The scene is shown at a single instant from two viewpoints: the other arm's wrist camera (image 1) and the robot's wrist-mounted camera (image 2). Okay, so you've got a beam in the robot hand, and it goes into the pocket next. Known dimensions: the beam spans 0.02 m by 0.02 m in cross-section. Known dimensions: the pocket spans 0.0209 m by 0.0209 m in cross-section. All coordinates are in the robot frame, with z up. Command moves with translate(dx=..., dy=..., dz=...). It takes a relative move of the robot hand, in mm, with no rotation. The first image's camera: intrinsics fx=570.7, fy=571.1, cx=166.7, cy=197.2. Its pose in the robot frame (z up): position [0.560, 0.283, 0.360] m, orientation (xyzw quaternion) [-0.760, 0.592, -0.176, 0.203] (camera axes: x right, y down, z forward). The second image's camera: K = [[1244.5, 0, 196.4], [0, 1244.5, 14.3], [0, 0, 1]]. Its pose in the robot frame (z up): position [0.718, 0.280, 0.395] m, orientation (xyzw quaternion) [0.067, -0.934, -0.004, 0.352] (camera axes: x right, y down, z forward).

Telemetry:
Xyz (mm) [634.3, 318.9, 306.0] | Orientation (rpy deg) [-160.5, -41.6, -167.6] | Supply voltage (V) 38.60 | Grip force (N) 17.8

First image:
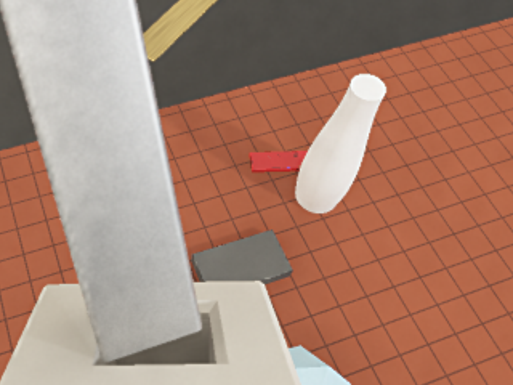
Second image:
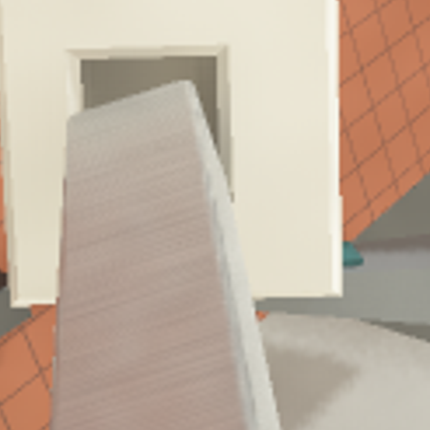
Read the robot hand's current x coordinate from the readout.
634.3
